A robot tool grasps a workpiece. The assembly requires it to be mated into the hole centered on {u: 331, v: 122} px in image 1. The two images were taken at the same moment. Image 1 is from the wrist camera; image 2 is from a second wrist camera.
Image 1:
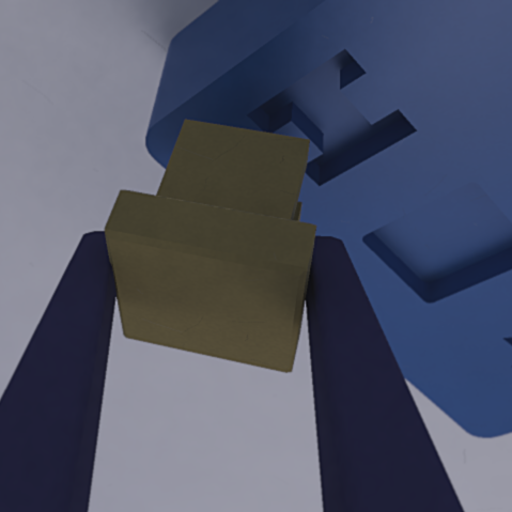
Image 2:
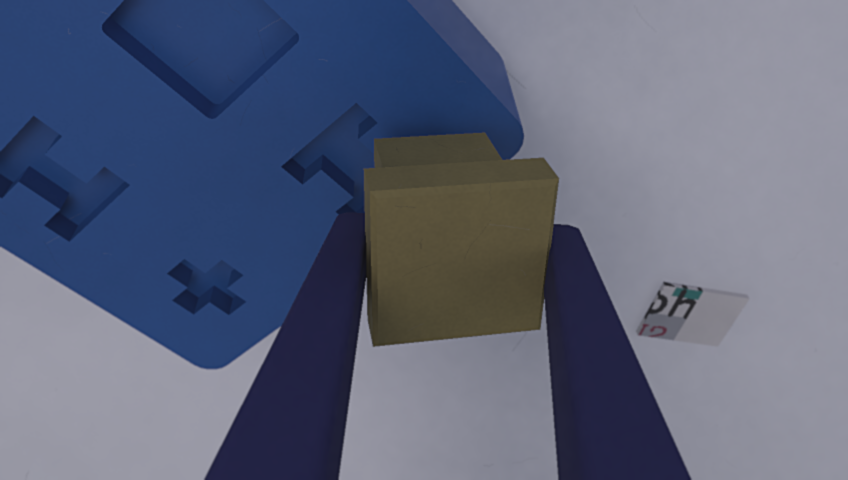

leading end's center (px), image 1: [245, 172]
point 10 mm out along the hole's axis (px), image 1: [331, 153]
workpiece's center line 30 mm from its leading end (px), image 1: [208, 291]
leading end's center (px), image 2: [428, 186]
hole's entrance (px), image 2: [355, 169]
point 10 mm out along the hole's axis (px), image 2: [354, 192]
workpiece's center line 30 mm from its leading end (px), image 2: [458, 257]
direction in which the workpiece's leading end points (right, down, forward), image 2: [-0.19, -0.51, 0.84]
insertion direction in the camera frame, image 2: [-0.05, -0.62, 0.79]
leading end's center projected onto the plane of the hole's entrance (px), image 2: [426, 155]
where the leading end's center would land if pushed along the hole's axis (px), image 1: [249, 132]
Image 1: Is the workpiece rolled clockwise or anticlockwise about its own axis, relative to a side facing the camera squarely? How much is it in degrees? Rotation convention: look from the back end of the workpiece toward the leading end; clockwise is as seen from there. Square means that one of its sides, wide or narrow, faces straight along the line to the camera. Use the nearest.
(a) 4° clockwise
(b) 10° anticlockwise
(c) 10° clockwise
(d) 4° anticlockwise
b
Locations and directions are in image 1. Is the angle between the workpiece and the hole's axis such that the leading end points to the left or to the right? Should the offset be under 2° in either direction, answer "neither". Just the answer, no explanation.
right
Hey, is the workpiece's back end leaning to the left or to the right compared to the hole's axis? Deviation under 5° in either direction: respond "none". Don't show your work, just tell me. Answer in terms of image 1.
left
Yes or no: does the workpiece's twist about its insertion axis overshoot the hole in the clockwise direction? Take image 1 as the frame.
Yes
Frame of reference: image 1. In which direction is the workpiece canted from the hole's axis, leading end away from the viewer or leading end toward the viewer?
toward
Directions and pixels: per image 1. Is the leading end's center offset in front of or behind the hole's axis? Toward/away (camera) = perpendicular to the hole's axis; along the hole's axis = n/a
behind
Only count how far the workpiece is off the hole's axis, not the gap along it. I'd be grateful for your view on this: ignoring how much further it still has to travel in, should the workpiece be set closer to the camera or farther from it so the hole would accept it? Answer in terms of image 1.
closer
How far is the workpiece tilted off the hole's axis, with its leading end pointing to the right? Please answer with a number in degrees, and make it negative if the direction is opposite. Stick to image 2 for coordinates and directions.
-8
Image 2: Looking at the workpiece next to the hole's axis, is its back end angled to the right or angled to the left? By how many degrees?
right, 8°
